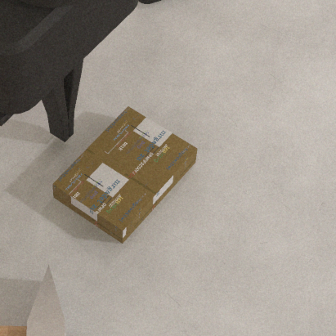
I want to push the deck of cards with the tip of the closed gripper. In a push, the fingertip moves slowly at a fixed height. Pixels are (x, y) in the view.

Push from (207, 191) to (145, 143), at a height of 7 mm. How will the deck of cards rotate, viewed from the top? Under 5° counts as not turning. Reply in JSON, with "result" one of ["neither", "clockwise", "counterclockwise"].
{"result": "counterclockwise"}
